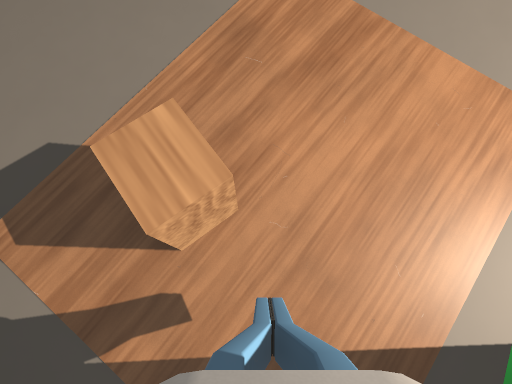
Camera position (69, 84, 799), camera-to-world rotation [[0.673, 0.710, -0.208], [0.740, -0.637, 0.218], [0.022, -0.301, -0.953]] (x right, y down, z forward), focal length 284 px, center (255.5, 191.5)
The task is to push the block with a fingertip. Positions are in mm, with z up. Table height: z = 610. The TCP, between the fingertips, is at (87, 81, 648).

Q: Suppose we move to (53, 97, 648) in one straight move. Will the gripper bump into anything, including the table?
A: No.
